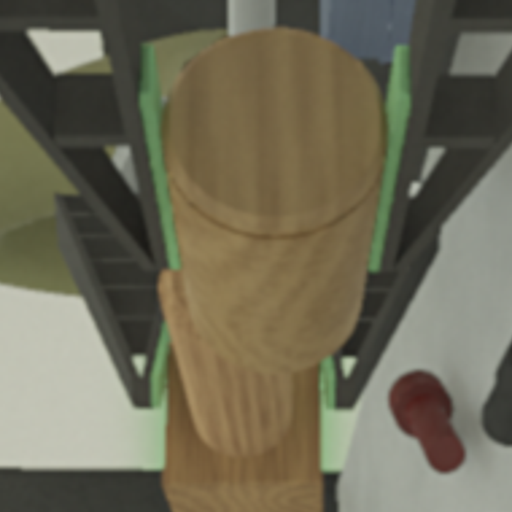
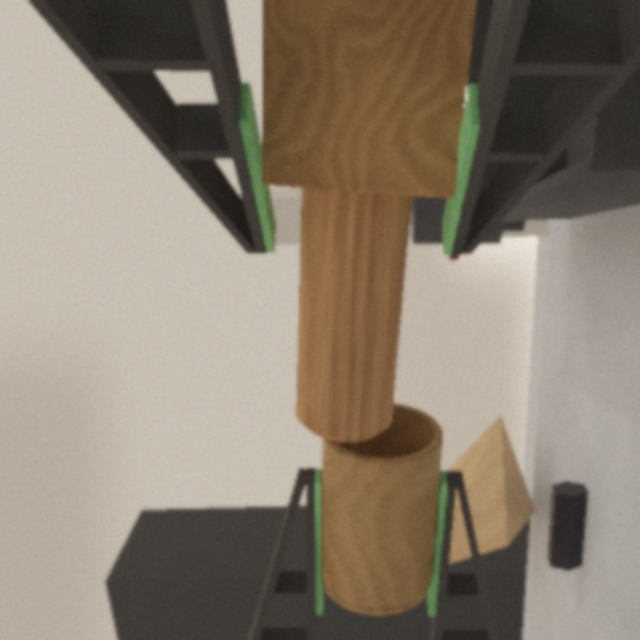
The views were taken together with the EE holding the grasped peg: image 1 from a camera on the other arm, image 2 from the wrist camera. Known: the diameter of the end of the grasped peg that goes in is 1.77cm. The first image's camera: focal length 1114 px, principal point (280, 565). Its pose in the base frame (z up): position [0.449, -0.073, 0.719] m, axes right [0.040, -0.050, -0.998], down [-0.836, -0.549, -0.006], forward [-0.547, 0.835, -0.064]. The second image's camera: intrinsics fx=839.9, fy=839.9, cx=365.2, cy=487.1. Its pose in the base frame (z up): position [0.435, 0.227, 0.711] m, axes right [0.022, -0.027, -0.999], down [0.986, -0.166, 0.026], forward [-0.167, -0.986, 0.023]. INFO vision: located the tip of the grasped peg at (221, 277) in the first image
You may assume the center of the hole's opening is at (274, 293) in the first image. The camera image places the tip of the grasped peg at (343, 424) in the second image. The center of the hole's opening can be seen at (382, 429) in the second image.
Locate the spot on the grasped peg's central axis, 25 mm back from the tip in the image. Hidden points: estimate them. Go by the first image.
(234, 360)
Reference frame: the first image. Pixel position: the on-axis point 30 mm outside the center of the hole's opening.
(274, 380)
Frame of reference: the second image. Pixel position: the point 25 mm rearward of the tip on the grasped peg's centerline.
(351, 292)
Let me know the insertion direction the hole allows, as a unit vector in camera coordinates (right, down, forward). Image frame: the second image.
[-0.02, 0.83, 0.56]
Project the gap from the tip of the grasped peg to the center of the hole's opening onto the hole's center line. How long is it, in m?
0.0033 m
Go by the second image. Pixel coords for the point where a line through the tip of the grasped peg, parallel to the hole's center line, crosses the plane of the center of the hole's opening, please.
(343, 440)
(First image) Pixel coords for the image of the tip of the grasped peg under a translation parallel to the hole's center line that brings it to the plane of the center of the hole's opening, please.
(219, 266)
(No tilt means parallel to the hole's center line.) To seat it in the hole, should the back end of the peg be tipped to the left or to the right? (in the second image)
left
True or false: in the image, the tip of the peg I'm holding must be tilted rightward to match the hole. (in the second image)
True
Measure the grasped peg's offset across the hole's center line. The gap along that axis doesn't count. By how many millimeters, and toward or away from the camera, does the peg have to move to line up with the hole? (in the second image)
4.2 mm away from the camera.
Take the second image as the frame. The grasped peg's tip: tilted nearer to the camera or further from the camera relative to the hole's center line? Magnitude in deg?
3 degrees nearer
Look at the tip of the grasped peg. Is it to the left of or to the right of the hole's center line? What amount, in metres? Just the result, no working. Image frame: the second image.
0.0073 m left
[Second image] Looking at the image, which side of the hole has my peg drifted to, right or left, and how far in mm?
Left, 7.3 mm
